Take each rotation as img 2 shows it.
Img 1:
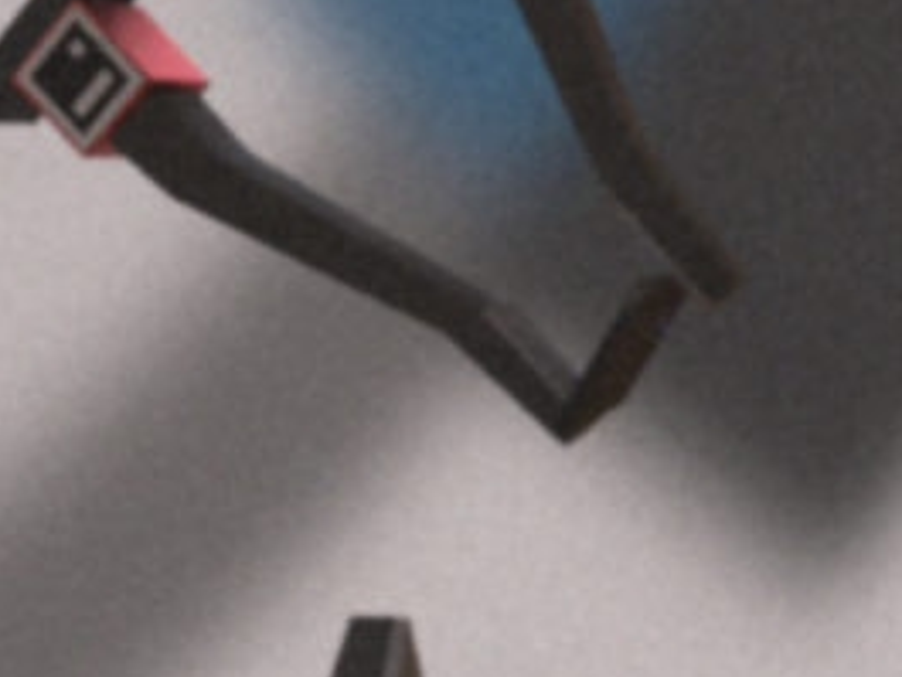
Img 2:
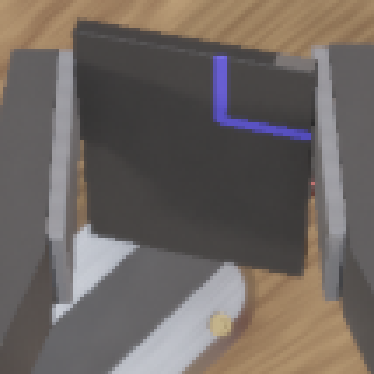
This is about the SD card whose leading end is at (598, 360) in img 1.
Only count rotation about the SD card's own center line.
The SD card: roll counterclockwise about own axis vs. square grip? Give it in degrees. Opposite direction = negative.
-15
